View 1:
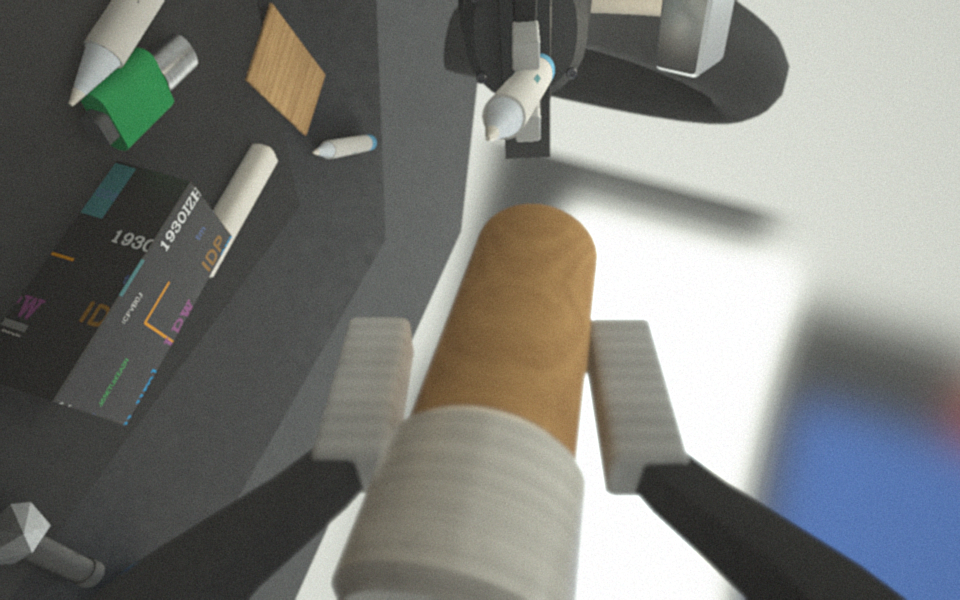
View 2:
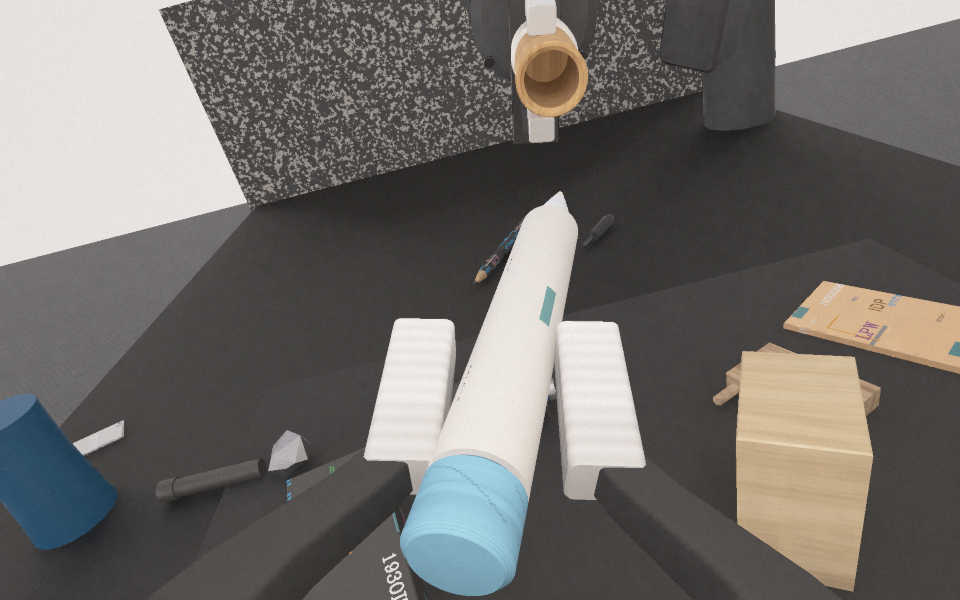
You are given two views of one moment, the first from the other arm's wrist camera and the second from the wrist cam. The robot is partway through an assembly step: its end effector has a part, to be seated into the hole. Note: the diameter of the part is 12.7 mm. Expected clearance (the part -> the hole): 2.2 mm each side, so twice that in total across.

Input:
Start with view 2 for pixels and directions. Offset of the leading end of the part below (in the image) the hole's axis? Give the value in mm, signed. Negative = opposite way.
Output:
18.8
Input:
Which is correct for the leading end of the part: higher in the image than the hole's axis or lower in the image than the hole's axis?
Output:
lower
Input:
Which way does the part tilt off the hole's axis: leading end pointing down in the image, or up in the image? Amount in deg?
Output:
up, 1°
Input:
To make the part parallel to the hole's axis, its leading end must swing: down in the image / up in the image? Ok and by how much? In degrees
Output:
down, 1°
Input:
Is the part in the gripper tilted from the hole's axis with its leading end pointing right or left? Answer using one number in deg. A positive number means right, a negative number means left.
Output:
10
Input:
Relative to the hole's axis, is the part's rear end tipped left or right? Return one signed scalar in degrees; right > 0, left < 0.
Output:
-10
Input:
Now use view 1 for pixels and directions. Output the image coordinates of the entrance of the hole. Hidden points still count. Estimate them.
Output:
[536, 255]
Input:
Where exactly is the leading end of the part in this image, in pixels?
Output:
[487, 138]
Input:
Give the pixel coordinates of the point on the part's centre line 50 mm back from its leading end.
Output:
[518, 97]
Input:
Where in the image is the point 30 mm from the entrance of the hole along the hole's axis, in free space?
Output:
[555, 174]
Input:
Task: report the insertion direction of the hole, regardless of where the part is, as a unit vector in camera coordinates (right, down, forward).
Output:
[-0.22, 0.66, -0.72]
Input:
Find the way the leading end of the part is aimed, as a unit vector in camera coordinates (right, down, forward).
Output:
[-0.21, 0.51, -0.83]
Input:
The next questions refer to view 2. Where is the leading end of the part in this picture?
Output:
[560, 193]
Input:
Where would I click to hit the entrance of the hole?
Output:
[551, 80]
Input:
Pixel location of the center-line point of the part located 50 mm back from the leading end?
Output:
[530, 296]
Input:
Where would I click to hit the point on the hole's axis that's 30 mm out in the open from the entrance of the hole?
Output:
[558, 103]
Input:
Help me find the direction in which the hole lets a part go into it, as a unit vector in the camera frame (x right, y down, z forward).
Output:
[0.05, -0.53, 0.84]
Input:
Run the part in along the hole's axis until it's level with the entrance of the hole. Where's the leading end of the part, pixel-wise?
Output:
[549, 141]
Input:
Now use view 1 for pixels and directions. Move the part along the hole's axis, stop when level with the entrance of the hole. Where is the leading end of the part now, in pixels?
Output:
[437, 246]
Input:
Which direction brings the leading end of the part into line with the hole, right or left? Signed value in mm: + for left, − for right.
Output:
-17.9
